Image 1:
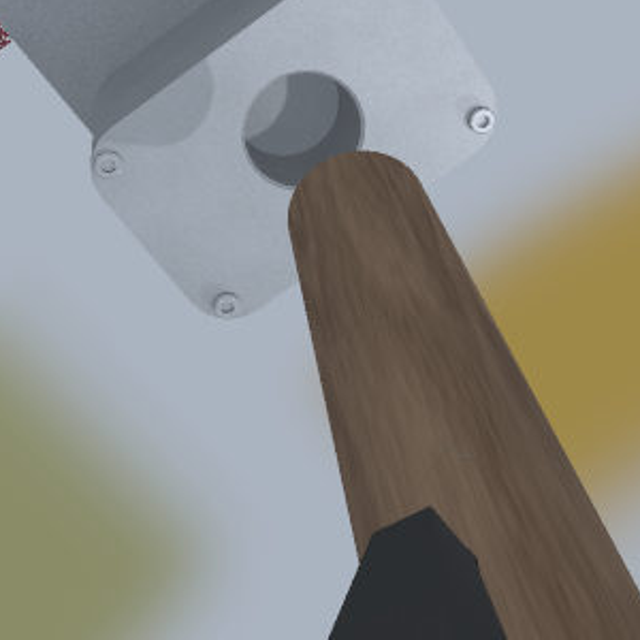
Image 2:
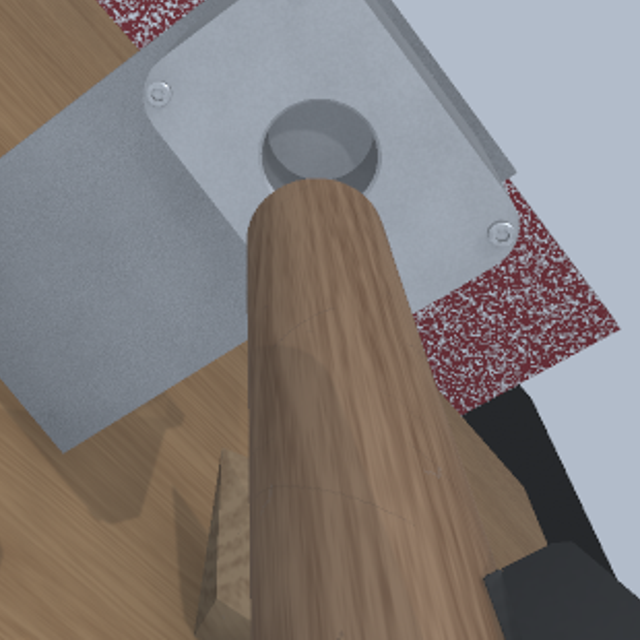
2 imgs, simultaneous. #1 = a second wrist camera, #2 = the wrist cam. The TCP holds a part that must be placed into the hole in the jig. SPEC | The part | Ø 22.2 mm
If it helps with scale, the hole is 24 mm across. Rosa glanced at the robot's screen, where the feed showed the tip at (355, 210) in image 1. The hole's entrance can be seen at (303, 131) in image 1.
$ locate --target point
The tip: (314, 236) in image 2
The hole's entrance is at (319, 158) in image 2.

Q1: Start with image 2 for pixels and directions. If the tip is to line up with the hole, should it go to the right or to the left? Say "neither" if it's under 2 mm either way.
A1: neither
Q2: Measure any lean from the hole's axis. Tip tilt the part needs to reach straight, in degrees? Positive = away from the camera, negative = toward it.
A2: +4°
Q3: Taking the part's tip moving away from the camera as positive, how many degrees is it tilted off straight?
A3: -4°
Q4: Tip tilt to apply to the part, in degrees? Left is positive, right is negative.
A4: -5°
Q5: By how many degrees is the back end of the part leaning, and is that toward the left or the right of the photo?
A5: 5°, toward the right.
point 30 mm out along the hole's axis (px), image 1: (336, 181)
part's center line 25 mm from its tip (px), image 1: (386, 292)
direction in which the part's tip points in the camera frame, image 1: [-0.10, -0.37, 0.93]
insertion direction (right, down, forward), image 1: [-0.17, -0.28, 0.95]
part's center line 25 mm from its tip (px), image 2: (327, 313)
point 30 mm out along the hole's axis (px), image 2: (317, 206)
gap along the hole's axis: 4.44 cm
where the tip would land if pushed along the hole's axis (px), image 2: (317, 157)
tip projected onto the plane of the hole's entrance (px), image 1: (304, 130)
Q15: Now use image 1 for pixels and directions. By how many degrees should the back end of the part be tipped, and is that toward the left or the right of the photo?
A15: 4°, toward the right.
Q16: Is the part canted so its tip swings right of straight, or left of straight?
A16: Right
